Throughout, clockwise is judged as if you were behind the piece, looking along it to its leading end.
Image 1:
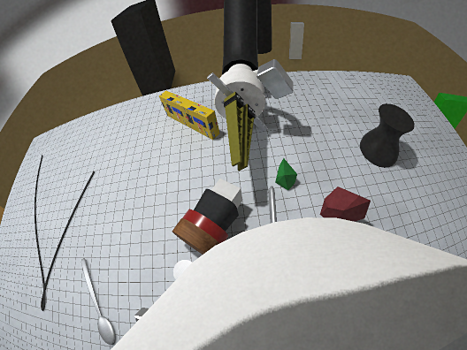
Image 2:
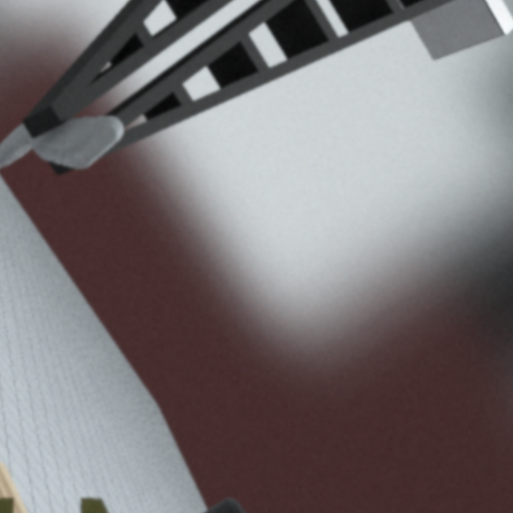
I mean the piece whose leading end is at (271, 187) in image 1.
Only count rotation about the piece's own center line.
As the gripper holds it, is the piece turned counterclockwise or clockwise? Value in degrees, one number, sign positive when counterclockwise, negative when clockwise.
-7
